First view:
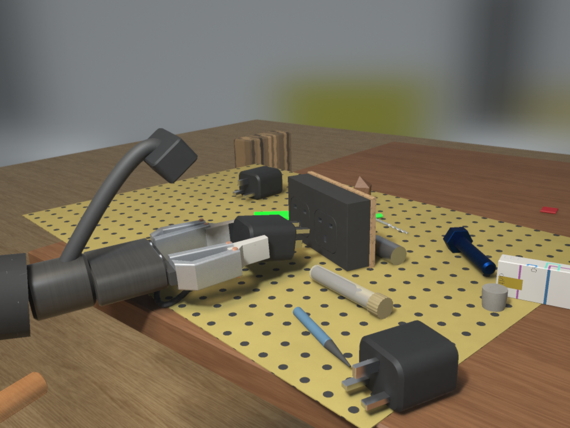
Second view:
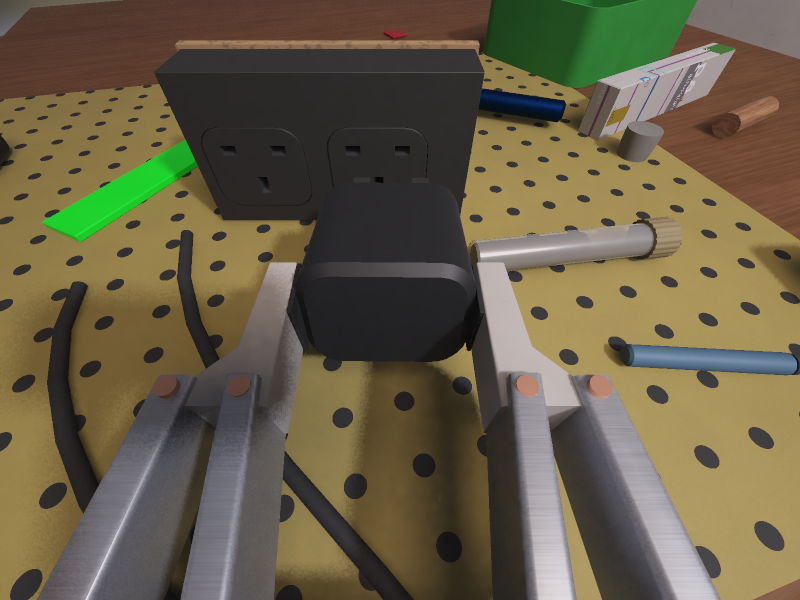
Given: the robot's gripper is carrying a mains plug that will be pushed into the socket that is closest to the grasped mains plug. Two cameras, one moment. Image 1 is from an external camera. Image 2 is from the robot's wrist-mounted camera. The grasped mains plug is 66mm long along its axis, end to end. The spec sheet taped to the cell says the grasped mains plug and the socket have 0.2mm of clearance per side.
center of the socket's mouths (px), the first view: [325, 231]
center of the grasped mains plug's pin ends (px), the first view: [302, 236]
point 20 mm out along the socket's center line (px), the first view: [308, 234]
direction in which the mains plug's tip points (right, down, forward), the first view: [0.89, -0.03, 0.45]
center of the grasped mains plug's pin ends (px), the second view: [391, 204]
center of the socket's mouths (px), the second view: [378, 170]
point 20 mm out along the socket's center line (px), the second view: [376, 195]
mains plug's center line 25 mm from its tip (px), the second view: [389, 239]
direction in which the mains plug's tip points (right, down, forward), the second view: [0.01, -0.69, 0.73]
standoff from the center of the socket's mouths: 30 mm
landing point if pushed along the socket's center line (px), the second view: [392, 164]
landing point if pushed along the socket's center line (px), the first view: [328, 230]
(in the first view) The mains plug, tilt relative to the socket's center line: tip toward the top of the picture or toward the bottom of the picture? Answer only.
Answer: down
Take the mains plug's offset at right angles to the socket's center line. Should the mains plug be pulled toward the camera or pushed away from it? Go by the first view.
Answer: pushed
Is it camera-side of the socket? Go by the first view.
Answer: Yes.
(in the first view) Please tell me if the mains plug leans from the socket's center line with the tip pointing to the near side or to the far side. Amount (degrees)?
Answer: far side, 2°
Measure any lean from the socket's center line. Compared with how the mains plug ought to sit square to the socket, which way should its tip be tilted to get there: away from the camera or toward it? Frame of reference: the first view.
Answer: Toward it
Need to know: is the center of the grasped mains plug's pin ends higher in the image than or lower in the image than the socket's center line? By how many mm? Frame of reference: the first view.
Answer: 0 mm
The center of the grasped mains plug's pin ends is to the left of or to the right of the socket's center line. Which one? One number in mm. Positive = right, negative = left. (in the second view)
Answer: 6
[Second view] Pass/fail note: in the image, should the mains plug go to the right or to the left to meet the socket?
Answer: To the left
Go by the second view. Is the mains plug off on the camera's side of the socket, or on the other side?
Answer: the camera's side
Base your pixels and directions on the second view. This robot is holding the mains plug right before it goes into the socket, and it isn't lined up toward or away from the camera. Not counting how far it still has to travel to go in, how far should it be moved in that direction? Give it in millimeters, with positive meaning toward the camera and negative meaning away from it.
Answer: -3 mm
